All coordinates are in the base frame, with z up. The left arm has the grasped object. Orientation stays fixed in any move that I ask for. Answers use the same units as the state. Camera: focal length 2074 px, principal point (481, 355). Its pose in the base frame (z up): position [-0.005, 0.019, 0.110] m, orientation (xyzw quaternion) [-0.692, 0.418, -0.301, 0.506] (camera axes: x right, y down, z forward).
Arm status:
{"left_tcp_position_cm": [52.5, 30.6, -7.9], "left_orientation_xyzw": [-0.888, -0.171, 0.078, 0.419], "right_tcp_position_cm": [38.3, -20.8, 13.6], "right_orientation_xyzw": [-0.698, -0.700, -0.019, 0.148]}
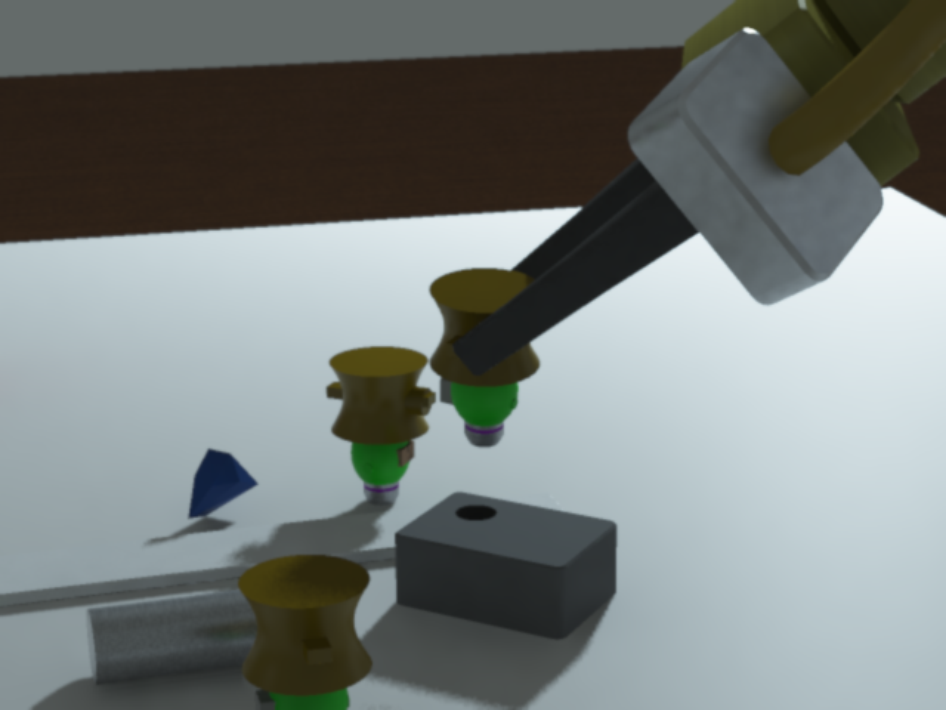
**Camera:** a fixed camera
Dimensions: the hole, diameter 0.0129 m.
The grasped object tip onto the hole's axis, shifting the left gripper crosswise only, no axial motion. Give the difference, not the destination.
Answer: [-0.2, 0.2, 0.0]
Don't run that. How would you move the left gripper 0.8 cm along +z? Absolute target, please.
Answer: [52.5, 30.6, -7.1]
